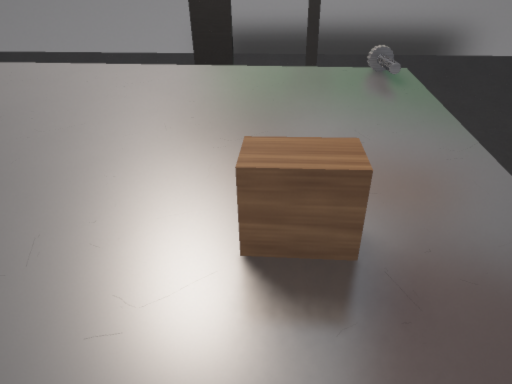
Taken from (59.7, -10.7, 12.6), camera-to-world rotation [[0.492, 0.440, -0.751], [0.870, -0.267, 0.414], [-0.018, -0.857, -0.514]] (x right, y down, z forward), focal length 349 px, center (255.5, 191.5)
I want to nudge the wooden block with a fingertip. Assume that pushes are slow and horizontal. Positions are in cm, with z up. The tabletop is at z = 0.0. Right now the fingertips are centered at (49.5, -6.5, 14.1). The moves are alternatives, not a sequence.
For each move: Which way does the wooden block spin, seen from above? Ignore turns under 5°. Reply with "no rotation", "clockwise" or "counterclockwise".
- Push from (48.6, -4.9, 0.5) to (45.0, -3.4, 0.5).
clockwise
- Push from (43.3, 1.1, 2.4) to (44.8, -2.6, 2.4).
counterclockwise
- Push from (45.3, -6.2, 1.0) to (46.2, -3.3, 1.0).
no rotation
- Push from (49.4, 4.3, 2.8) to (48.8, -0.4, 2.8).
clockwise
